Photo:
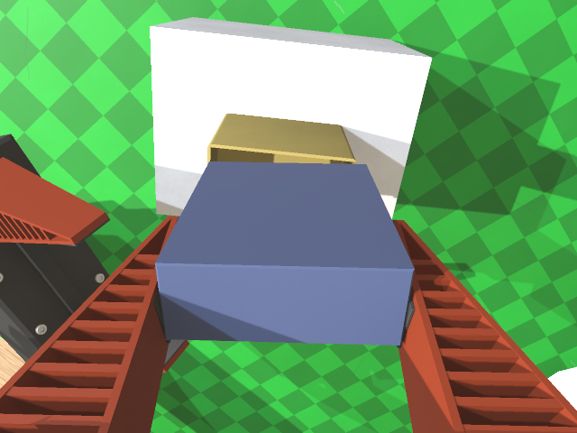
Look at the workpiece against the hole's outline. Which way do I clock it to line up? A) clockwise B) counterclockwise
A
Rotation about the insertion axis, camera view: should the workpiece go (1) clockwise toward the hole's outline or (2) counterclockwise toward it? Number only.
1
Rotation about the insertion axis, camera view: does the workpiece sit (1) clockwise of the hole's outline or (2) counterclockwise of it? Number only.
2
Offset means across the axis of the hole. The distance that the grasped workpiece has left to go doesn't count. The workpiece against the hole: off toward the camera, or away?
toward the camera
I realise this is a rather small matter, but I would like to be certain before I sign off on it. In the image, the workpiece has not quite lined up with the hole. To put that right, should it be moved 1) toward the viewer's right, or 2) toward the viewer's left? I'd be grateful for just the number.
2
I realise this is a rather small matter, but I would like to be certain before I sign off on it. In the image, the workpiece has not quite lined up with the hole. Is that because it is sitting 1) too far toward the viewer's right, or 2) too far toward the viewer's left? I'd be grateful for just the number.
1
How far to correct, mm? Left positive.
3 mm
